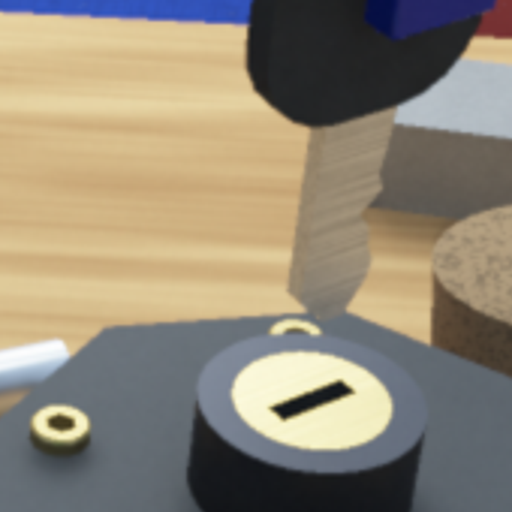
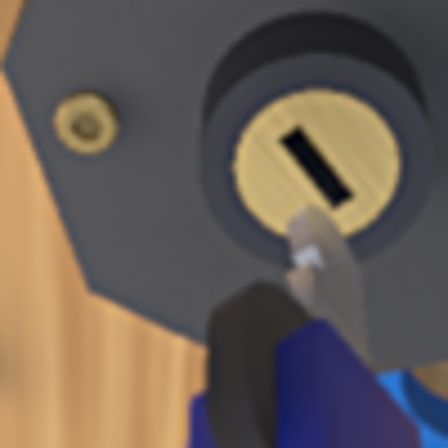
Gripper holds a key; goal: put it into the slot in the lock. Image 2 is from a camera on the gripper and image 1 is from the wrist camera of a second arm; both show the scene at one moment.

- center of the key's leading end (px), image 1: (324, 313)
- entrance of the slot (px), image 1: (312, 400)
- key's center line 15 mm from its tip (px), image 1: (347, 164)
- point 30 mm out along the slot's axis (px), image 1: (355, 106)
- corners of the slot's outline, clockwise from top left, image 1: (266, 407), (340, 378), (358, 393), (283, 422)
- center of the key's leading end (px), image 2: (321, 222)
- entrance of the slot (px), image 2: (316, 168)
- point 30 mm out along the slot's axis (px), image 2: (330, 366)
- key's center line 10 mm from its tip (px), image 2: (324, 286)
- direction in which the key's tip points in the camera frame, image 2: [-0.01, -0.63, 0.78]
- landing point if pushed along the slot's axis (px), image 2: (317, 168)
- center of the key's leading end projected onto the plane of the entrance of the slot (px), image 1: (312, 400)

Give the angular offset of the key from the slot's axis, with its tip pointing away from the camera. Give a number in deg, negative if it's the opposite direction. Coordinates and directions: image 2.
0

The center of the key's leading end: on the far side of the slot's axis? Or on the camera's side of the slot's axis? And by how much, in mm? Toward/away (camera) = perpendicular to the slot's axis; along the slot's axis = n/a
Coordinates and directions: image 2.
0 mm
